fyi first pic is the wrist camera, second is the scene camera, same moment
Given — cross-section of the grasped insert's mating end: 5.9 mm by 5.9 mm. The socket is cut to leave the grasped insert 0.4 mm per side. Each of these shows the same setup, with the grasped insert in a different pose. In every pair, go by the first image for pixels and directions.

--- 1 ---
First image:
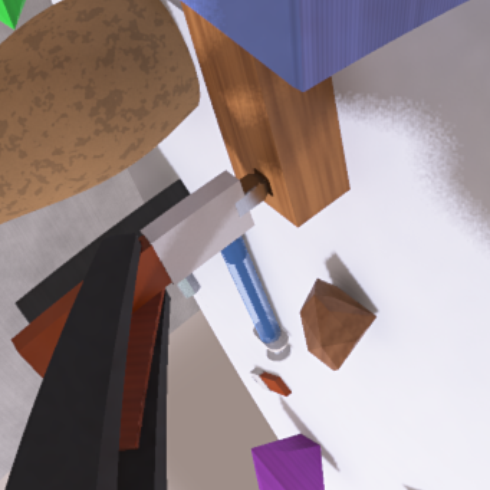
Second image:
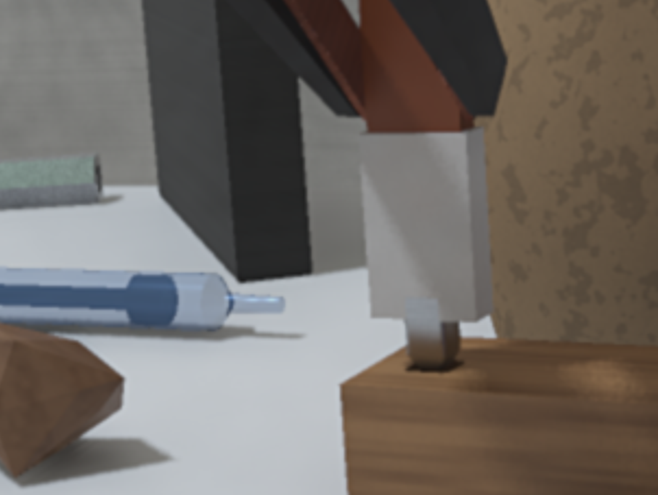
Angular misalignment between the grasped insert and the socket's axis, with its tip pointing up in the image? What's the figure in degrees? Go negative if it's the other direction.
0
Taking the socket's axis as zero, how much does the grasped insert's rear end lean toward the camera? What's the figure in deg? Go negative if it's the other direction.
0
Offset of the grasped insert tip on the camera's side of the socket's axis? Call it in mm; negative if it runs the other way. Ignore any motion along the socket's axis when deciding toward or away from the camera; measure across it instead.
0.0
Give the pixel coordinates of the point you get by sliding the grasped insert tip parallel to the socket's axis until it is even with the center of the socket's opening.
(263, 182)
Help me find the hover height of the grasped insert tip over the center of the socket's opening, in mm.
0.1

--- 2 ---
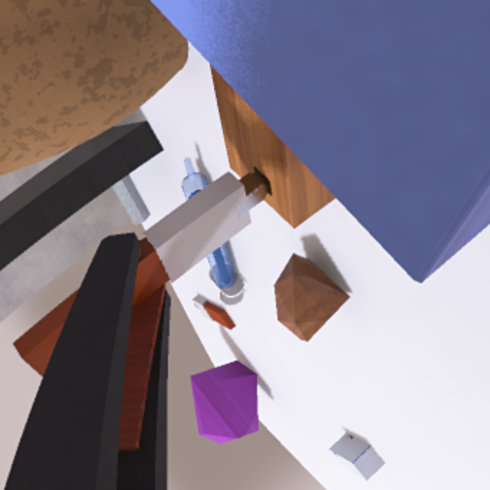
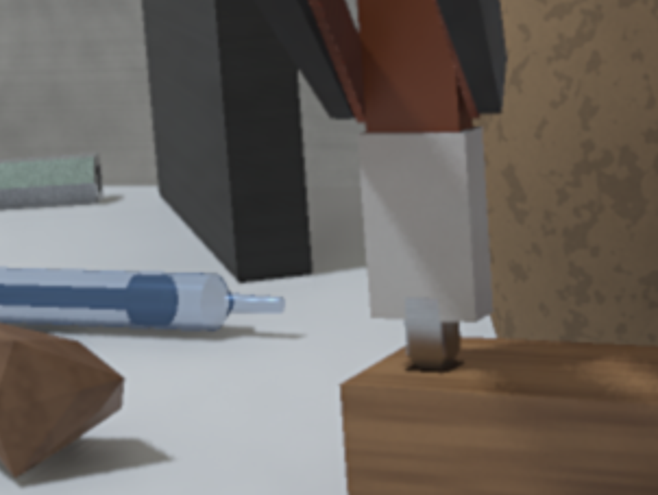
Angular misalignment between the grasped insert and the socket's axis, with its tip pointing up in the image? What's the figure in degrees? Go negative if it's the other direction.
0
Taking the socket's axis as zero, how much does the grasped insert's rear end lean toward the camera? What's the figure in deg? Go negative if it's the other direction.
0
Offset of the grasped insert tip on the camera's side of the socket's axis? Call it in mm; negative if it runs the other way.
0.1
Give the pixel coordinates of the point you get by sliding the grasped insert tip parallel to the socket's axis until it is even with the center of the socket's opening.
(263, 181)
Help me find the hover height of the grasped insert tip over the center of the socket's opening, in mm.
0.2
